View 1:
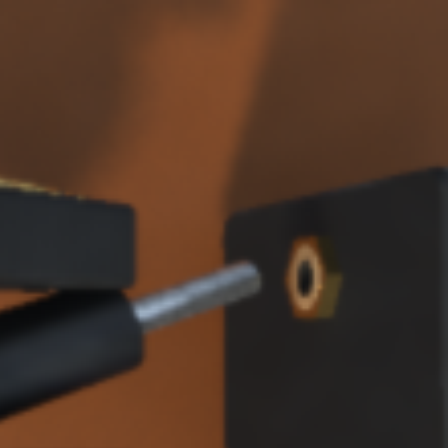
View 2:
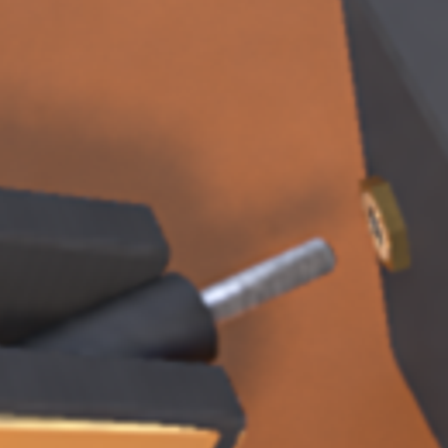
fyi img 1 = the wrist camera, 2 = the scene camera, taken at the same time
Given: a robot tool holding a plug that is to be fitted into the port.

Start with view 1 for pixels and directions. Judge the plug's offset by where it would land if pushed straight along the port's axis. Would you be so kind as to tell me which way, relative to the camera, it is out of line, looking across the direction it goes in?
Away from the camera

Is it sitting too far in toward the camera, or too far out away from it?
Too far out away from it

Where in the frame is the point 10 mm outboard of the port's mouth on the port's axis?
[223, 275]

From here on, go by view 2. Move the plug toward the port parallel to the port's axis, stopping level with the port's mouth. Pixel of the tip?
[377, 238]

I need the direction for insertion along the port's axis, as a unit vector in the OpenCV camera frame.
[0.91, -0.30, 0.29]

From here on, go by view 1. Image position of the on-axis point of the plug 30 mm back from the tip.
[10, 361]

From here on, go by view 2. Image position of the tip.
[327, 253]

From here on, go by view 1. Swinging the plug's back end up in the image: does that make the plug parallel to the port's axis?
Yes

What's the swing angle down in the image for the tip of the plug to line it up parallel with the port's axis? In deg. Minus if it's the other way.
18.8

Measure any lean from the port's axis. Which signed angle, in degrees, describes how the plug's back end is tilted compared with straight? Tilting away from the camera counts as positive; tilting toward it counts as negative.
-10.1°

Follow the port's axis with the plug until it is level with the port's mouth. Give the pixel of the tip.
[297, 277]

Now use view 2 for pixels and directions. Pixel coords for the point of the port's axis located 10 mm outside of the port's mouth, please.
[286, 253]

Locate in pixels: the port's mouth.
[375, 226]

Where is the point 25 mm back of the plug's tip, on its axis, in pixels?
[132, 344]

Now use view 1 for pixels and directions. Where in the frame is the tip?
[253, 275]

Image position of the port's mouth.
[305, 277]
